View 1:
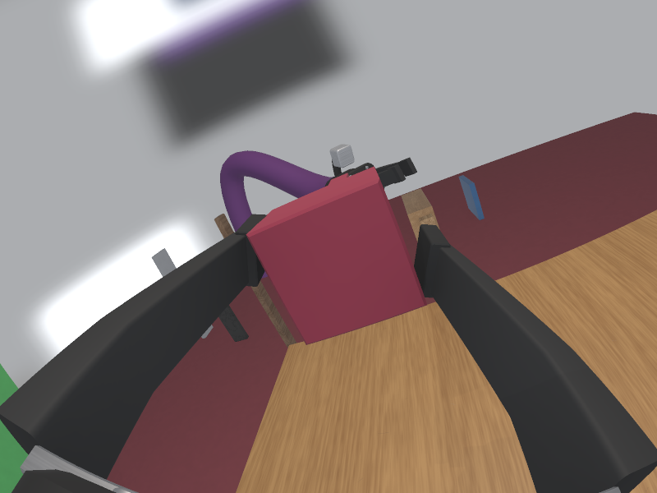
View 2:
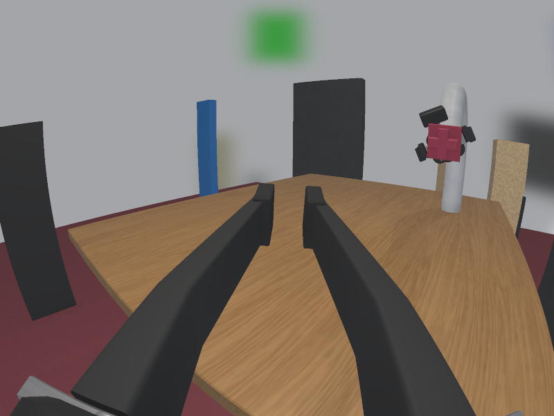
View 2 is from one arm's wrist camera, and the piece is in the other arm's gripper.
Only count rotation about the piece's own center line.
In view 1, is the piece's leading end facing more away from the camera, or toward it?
away
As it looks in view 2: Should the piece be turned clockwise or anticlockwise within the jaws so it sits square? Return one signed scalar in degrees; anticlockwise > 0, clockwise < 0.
26
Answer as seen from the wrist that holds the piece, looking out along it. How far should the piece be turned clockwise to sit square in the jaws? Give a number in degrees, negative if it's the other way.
26
